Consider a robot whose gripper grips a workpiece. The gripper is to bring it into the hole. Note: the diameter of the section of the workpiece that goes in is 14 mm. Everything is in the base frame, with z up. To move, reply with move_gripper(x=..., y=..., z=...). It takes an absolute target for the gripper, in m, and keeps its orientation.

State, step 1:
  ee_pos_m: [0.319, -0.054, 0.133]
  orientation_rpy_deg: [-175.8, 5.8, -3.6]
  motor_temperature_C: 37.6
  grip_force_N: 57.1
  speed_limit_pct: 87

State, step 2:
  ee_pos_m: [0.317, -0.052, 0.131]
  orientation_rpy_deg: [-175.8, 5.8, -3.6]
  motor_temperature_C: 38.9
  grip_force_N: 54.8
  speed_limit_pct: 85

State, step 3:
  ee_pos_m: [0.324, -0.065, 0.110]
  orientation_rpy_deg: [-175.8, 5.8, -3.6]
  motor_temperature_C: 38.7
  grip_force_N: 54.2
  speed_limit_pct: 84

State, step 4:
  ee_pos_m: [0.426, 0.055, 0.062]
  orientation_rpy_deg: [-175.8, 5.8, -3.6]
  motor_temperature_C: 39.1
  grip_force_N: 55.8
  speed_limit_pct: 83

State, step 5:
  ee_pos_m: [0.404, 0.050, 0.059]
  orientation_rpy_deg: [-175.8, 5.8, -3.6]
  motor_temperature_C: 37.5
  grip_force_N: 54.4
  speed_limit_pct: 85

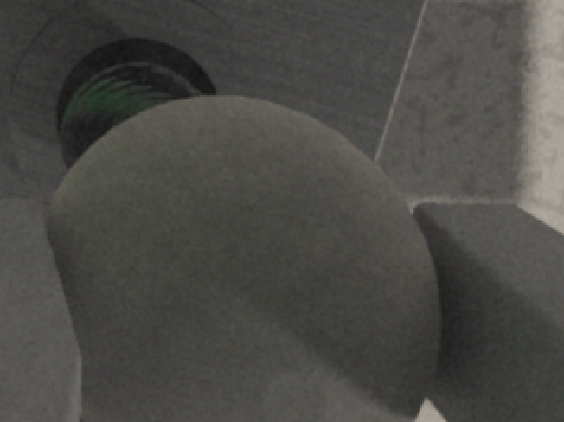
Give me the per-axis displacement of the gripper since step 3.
[0.080, 0.115, -0.051]
